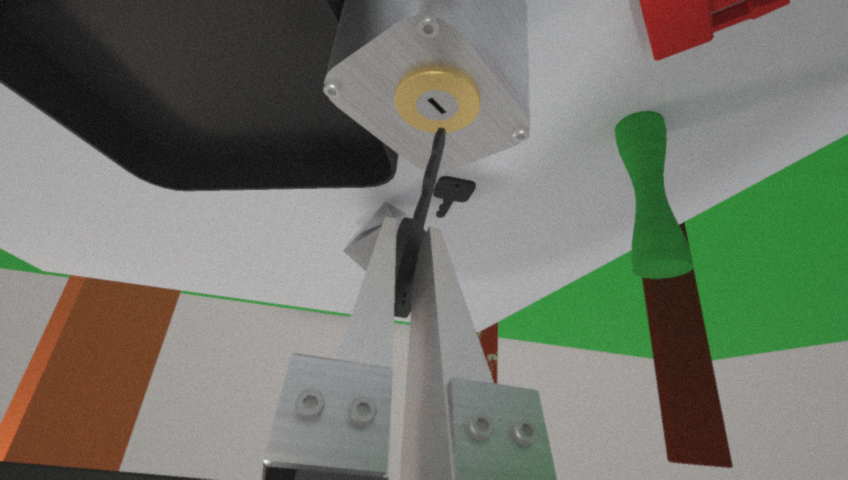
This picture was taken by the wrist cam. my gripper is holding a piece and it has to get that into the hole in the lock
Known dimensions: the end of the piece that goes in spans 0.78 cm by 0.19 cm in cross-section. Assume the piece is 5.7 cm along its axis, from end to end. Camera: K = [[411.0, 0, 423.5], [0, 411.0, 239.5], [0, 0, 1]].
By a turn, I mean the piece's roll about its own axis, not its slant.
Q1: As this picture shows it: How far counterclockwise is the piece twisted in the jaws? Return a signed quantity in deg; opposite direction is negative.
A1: 24
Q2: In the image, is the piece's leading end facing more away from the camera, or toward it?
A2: Away
